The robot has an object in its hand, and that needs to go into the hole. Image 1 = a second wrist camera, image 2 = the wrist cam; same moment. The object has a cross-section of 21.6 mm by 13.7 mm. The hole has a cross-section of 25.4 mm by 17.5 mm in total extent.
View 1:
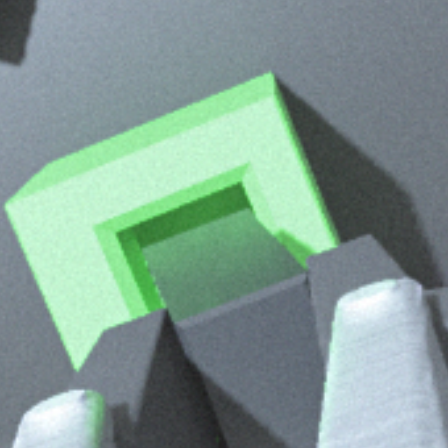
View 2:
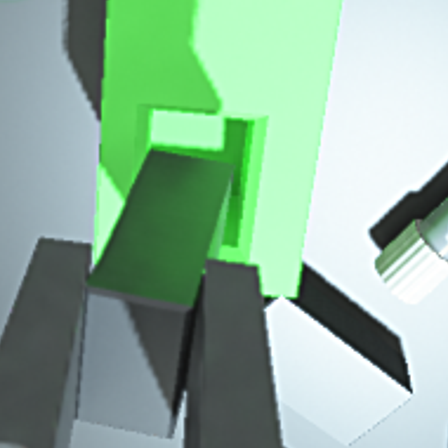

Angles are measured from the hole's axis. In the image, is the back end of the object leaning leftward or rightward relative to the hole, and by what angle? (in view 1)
Rightward, 8°
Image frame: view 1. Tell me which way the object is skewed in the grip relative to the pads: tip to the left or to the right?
left
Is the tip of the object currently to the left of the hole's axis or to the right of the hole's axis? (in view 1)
right
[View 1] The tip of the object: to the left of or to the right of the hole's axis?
right
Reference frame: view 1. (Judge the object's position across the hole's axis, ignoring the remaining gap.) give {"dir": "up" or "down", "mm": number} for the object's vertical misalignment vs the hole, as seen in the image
{"dir": "up", "mm": 1}
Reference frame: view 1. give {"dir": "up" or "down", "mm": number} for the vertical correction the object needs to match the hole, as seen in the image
{"dir": "down", "mm": 1}
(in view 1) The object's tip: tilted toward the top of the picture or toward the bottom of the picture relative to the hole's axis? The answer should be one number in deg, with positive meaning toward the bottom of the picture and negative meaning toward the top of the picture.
0
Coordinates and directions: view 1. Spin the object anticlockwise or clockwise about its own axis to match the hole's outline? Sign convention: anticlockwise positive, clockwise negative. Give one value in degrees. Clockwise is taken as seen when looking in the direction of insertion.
2
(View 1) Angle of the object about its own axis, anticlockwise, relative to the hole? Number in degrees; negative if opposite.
-2
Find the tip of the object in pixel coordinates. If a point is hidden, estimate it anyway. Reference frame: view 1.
(224, 309)
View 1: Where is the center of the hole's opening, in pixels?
(215, 301)
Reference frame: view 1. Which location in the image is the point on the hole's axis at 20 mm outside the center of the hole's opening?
(211, 334)
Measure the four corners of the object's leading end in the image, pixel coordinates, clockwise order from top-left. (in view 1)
(147, 251), (243, 214), (300, 367), (205, 403)
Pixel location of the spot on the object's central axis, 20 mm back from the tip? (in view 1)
(246, 346)
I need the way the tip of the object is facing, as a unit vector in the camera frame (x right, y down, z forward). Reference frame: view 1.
[-0.10, -0.18, 0.98]
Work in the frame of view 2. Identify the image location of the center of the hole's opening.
(195, 186)
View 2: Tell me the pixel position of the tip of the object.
(184, 214)
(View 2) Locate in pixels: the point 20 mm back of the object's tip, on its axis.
(161, 276)
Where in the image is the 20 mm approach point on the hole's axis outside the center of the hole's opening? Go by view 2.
(190, 252)
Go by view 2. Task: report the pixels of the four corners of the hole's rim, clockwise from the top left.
(148, 115), (255, 125), (238, 253), (139, 245)
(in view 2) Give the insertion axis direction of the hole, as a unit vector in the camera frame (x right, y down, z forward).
[-0.01, -0.51, 0.86]
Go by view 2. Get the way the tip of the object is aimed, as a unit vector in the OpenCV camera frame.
[0.12, -0.44, 0.89]
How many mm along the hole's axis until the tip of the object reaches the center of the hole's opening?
9 mm
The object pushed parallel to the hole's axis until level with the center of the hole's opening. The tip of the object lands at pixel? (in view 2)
(186, 186)
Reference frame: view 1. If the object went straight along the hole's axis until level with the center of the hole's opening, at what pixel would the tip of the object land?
(226, 295)
